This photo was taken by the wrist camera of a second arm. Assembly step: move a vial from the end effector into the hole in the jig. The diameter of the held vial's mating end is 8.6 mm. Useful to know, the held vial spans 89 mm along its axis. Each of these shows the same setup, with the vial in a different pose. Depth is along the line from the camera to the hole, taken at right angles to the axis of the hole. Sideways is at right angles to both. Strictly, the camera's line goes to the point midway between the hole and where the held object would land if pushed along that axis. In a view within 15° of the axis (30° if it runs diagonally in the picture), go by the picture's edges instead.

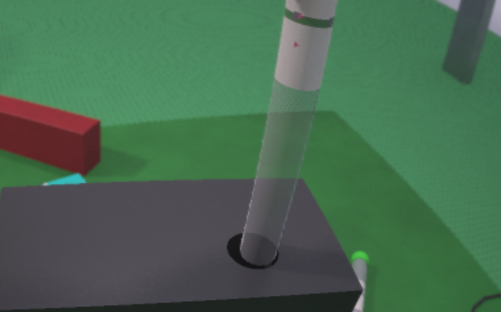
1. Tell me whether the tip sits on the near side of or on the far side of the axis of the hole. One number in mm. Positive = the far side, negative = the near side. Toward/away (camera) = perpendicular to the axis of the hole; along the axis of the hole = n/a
-1.0

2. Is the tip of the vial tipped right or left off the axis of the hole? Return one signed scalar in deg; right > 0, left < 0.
0

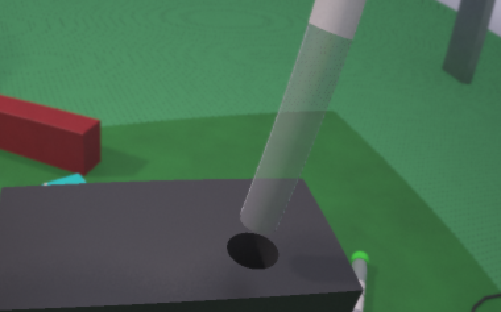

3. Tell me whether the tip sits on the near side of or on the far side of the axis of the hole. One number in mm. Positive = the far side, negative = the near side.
-3.9

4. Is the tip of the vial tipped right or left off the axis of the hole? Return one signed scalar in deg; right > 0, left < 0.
-8

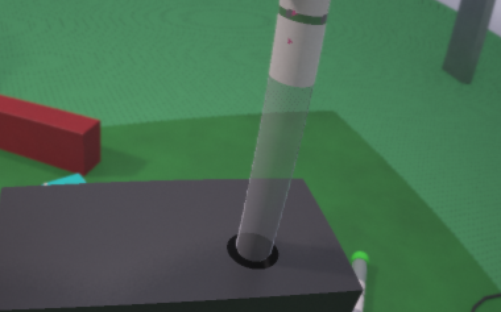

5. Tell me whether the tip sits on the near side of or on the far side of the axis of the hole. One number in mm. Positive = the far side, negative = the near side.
0.0

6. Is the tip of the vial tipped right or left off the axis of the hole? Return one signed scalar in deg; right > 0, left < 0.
0

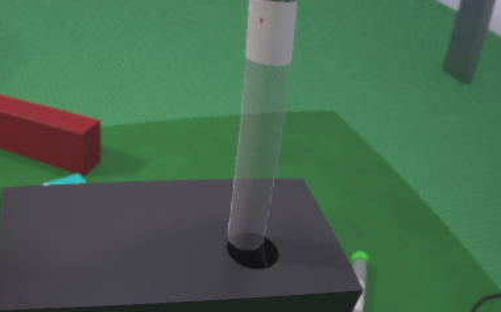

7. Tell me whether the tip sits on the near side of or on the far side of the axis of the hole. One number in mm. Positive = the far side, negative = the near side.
0.5

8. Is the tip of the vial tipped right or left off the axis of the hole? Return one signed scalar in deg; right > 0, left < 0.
3

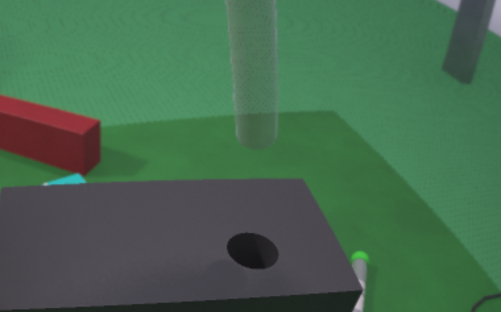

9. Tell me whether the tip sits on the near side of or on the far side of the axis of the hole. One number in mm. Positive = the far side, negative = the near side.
3.5

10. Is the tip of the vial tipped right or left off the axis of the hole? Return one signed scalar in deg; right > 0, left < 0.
9

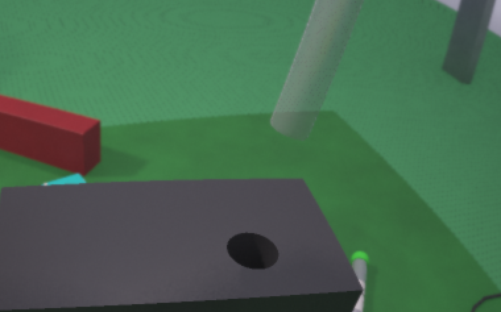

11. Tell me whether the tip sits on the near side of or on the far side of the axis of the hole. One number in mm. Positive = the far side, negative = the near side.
5.8

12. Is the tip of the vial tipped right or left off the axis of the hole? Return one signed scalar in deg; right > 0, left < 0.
-10

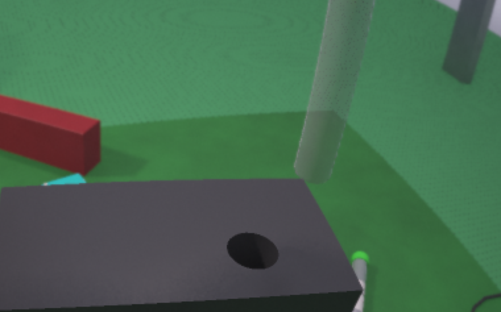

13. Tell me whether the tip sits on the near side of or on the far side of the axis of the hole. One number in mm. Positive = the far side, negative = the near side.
9.9

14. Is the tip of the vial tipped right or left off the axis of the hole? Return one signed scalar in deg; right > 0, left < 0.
0
